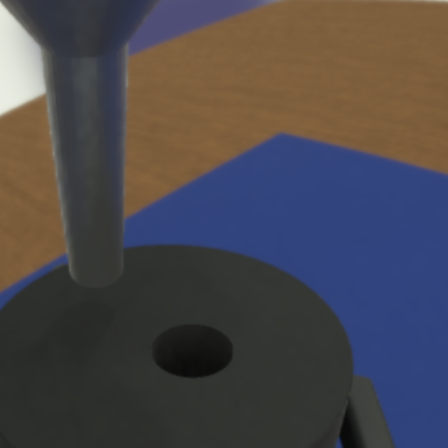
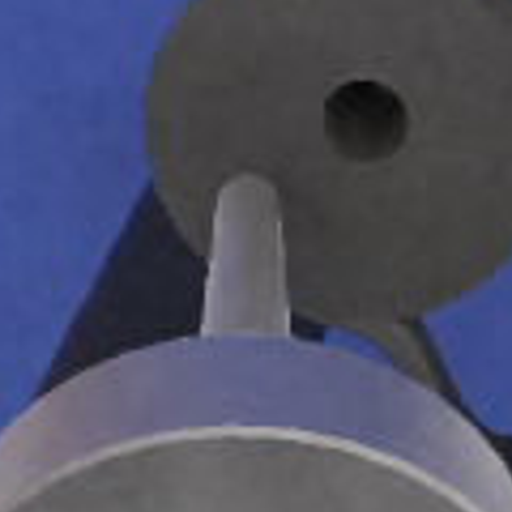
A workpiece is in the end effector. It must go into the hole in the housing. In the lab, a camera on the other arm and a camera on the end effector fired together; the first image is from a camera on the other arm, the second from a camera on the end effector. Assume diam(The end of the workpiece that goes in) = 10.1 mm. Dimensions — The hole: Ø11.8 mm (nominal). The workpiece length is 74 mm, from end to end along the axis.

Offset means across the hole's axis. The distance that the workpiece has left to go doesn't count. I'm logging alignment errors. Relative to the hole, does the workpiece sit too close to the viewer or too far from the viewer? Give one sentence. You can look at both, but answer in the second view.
It sits too far from the viewer.

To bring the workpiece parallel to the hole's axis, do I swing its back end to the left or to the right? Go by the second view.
Left

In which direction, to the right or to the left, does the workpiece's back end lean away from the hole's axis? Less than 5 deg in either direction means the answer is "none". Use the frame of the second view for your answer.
Right
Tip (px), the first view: (96, 268)
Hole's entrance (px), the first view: (192, 349)
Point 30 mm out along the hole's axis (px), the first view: (193, 150)
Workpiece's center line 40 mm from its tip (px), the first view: (83, 9)
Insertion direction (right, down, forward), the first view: [0.02, 0.81, 0.58]
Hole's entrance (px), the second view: (365, 121)
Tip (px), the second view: (248, 202)
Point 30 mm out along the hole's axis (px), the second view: (335, 227)
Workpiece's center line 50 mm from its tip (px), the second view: (243, 468)
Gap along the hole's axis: 7.3 mm
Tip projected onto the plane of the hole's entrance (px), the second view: (259, 178)
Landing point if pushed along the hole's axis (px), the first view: (100, 307)

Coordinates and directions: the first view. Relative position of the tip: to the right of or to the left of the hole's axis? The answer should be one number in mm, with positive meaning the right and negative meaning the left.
-13.5

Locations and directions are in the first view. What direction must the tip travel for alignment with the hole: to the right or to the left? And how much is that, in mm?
Right, 13.5 mm
